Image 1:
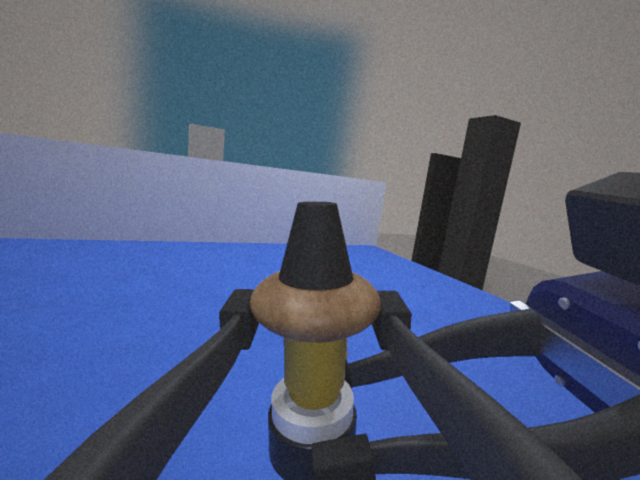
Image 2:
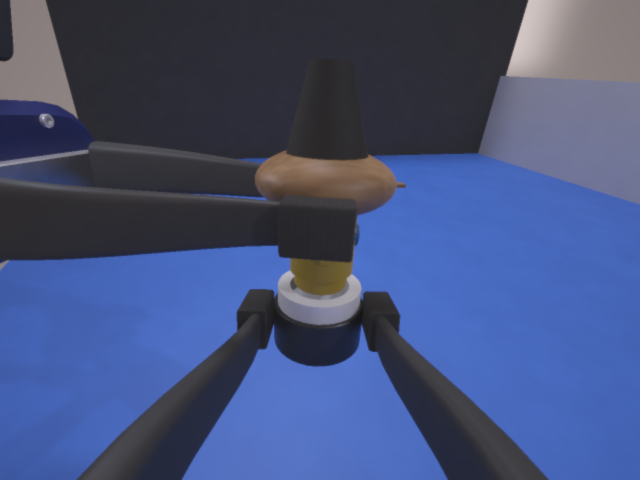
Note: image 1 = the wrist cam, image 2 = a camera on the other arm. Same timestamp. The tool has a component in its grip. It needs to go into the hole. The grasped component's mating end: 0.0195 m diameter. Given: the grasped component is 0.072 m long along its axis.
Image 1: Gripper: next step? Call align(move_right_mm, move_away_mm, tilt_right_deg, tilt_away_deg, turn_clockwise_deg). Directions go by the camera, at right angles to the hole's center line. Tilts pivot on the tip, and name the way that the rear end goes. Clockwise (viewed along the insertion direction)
align(-0.5, -0.2, 0, 0, 0)
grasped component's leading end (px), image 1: (314,391)
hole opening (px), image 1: (312,394)
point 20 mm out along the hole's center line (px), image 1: (313,347)
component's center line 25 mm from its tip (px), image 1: (315,332)
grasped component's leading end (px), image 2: (320,282)
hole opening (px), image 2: (319,283)
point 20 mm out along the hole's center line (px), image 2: (322,233)
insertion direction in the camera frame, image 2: [-0.05, 0.93, 0.37]
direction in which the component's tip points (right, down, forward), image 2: [-0.05, 0.93, 0.37]
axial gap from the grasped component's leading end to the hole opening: 1 mm
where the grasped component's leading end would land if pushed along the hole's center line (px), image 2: (320,284)
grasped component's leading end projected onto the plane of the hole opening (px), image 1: (314,394)
